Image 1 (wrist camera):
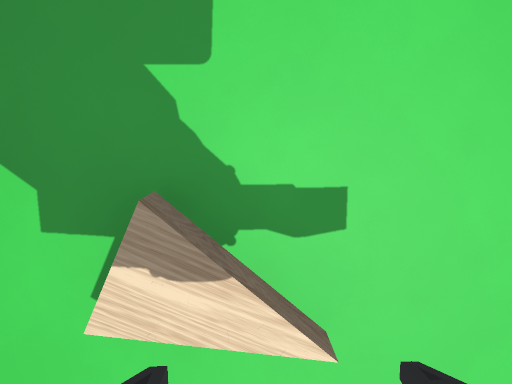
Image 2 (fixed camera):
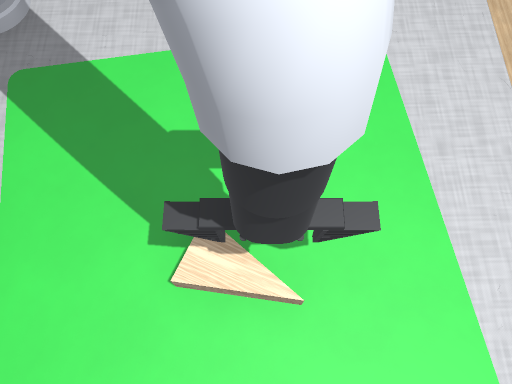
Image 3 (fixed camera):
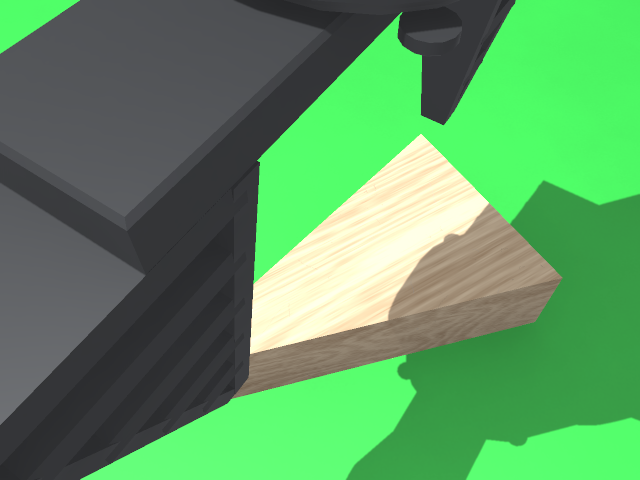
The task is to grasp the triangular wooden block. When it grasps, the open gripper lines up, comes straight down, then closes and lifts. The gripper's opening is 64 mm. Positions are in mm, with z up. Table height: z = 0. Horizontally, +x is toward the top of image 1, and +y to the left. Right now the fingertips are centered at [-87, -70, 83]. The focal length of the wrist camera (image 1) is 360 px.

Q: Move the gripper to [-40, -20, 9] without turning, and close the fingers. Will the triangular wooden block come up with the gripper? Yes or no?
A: No

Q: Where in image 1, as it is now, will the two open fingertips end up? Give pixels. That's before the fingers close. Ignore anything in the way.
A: [87, 174] and [229, 173]

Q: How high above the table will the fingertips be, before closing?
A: 9 mm

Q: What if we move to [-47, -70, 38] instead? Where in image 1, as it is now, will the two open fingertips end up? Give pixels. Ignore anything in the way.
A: [189, 202] and [357, 201]
